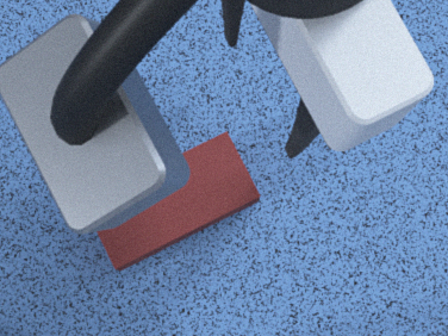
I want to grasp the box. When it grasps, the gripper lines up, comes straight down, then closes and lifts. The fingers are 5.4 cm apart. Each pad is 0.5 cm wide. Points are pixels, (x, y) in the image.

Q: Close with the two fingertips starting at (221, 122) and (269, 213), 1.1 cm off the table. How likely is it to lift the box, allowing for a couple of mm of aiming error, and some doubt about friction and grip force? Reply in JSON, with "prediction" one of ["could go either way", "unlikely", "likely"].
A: {"prediction": "could go either way"}
